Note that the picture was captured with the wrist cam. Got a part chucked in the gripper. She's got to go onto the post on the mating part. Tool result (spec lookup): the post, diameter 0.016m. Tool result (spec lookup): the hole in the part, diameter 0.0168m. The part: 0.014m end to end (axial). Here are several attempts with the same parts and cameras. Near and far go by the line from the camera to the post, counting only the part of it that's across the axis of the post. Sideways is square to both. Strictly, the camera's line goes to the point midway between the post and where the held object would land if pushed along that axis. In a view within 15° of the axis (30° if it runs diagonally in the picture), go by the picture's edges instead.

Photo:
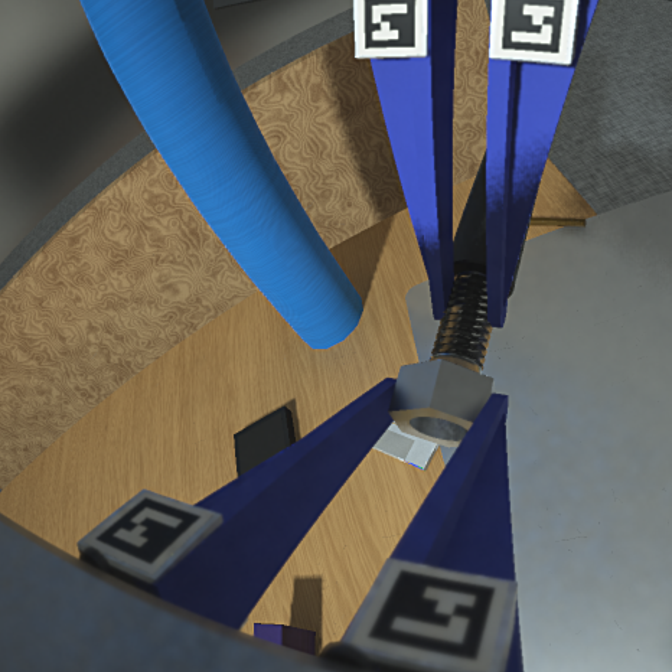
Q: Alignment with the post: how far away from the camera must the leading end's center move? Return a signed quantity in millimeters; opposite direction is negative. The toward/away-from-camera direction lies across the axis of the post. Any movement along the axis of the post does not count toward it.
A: 3
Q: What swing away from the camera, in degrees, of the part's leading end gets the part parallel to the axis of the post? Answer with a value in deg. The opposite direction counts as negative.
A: -1
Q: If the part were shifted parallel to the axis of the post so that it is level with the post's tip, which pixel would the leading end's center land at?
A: (455, 363)
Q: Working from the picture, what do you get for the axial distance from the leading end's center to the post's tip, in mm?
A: 6 mm

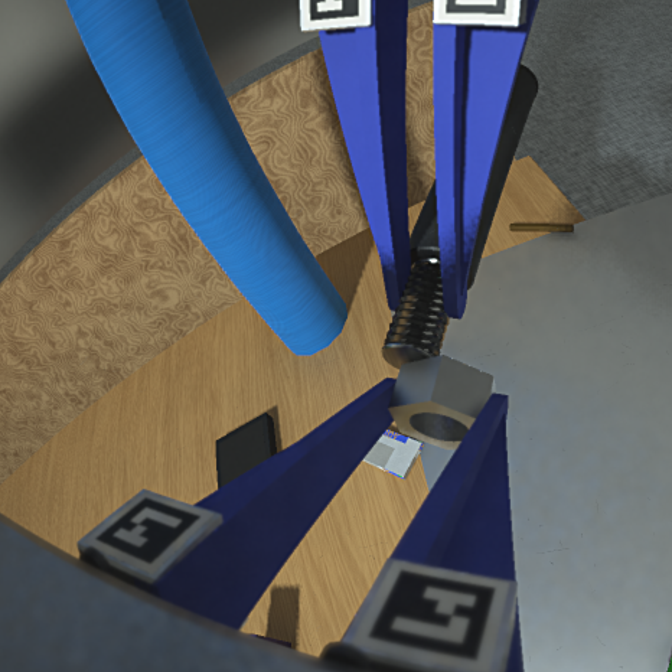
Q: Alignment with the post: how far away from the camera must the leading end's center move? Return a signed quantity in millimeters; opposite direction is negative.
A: -4
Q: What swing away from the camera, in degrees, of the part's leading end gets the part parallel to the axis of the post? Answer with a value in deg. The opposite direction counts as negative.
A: -4
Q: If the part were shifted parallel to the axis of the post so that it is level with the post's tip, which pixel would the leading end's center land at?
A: (451, 380)
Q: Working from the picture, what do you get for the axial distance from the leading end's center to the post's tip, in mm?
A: 1 mm

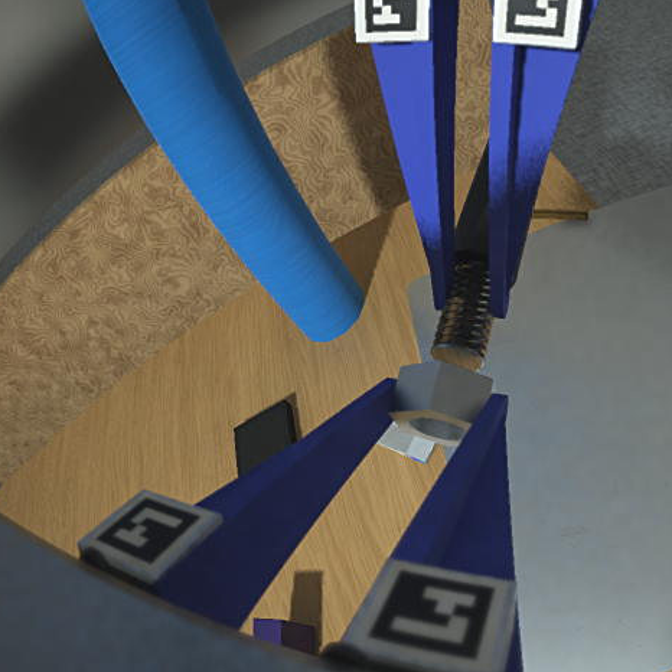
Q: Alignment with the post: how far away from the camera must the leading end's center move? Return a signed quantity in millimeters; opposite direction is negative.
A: 0
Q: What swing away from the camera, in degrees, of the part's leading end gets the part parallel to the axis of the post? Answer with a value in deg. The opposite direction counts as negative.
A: 0
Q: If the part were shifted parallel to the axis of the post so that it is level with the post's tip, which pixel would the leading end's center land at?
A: (456, 360)
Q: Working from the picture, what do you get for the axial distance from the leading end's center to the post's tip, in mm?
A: 7 mm

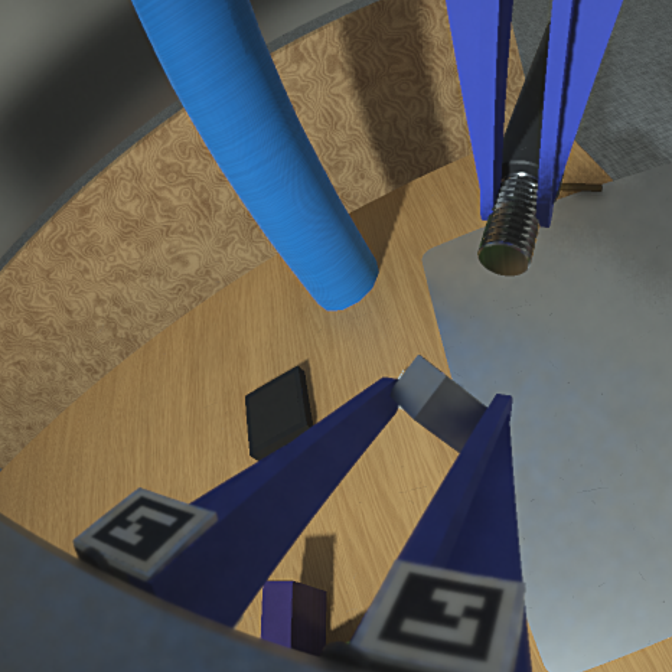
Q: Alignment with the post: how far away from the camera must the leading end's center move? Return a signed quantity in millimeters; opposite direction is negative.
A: -11
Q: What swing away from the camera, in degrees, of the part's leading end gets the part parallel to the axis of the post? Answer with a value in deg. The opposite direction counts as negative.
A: 21
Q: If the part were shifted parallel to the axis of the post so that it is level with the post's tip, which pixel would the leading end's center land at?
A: (488, 279)
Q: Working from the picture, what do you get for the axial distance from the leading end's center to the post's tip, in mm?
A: 36 mm

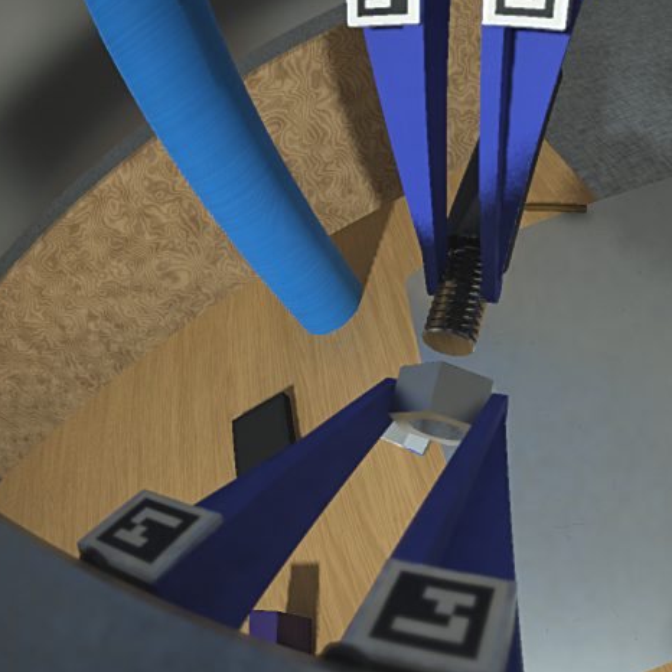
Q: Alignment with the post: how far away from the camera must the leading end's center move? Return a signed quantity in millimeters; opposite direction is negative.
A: -2
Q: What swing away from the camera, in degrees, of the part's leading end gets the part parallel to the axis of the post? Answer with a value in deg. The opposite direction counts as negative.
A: 1
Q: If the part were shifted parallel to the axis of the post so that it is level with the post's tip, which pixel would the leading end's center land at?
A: (459, 349)
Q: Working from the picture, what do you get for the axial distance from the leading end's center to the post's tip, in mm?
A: 11 mm

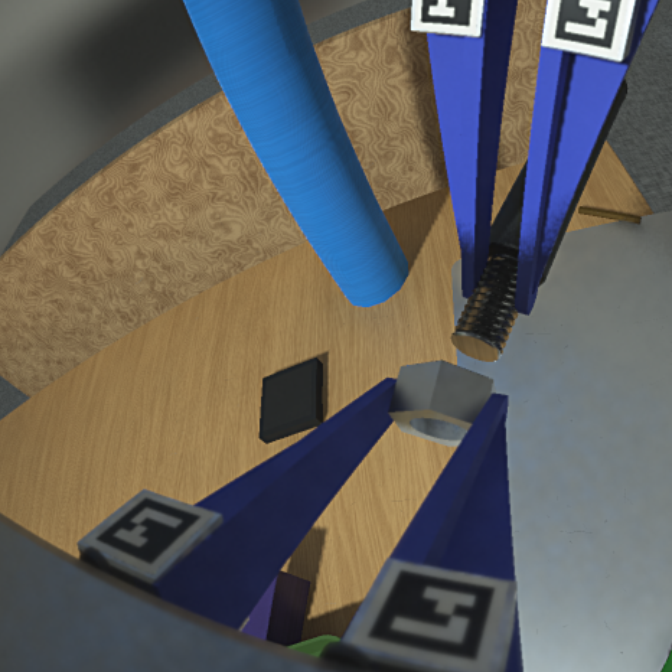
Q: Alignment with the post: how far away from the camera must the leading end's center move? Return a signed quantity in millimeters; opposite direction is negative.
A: 2
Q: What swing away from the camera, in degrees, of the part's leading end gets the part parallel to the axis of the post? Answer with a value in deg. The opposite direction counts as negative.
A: -4
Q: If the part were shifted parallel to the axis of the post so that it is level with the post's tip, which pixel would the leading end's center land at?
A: (467, 343)
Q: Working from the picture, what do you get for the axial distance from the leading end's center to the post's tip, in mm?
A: 13 mm

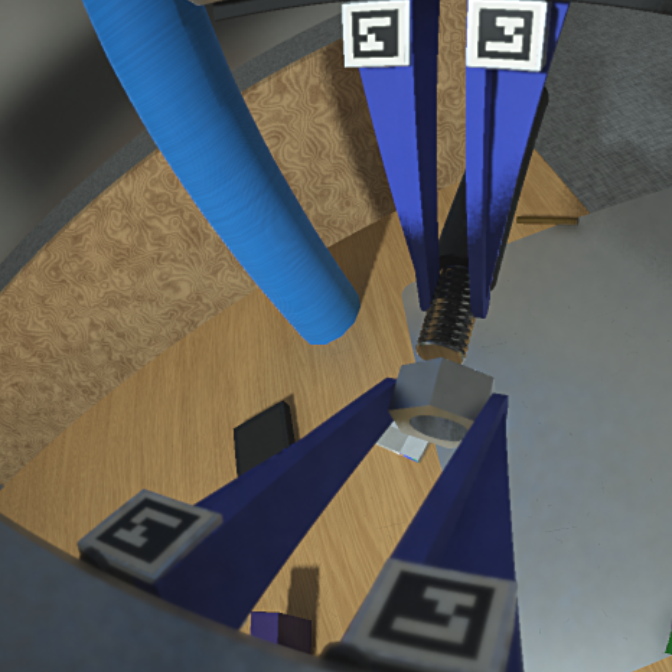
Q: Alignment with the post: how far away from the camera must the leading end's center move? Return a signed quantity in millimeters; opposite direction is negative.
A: 11
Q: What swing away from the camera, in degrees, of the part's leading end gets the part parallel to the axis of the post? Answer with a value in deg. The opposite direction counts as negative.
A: -3
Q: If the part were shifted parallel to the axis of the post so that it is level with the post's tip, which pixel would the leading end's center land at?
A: (460, 344)
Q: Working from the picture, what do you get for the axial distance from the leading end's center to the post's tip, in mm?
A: 12 mm
